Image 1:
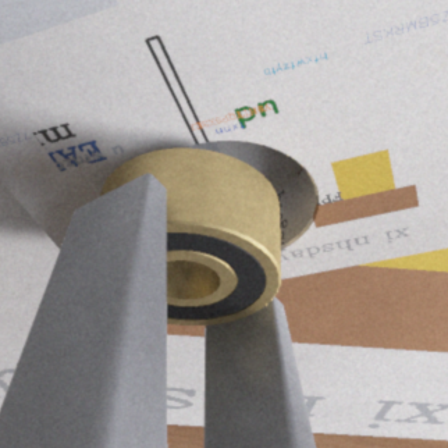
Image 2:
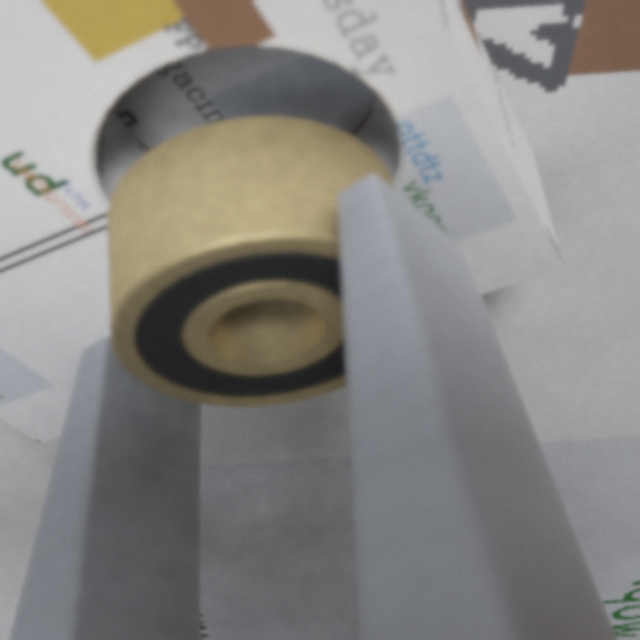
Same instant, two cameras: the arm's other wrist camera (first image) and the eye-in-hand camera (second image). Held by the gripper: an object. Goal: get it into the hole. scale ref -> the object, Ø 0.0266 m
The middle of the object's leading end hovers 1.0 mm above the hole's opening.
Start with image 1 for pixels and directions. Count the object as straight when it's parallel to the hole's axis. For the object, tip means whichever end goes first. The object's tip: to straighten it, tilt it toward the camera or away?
Away, by 3.0°.

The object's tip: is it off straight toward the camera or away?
Toward, by 3.0°.

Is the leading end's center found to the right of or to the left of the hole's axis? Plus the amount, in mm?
left, 6 mm

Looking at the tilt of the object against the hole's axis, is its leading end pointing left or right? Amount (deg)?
right, 2.2 degrees

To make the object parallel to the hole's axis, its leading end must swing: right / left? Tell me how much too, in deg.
left, 2.2 degrees

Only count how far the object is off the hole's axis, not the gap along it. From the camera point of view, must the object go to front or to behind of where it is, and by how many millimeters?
To behind, 1 mm
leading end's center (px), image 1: [189, 210]
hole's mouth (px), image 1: [226, 208]
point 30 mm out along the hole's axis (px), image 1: [230, 395]
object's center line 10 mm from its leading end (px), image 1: [185, 266]
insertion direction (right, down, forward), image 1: [0.02, -0.77, 0.64]
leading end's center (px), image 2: [253, 220]
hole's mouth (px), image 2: [249, 170]
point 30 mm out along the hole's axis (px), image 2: [265, 477]
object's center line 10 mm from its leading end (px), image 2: [264, 310]
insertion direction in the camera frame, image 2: [-0.06, -0.82, 0.57]
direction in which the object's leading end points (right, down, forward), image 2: [-0.12, -0.83, 0.54]
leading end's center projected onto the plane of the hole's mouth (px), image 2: [252, 212]
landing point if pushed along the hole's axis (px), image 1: [189, 205]
